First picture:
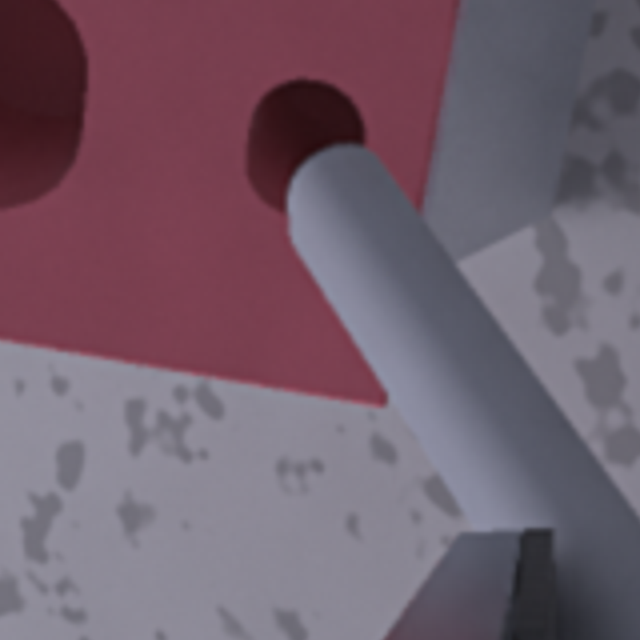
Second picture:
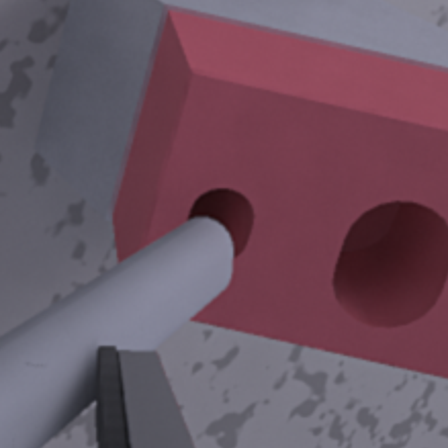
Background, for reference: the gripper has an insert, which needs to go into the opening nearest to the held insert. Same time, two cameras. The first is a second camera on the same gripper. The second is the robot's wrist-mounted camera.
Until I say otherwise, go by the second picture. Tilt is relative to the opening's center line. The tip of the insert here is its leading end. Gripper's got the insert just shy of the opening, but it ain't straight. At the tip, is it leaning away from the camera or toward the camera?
Away
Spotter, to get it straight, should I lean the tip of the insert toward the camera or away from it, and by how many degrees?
Toward the camera, 22°
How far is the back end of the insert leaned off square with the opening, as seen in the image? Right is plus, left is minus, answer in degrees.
-20°
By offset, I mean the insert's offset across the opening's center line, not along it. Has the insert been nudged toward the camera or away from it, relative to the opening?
Toward it
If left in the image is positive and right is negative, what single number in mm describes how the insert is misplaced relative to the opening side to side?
+3.5 mm
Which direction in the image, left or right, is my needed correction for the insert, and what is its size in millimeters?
Right, 3.5 mm
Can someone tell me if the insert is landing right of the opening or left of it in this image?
It's landing left of it.
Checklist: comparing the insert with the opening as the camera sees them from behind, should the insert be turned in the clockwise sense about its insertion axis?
Yes
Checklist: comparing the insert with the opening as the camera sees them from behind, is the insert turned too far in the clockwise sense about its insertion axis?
No
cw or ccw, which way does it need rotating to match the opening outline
cw
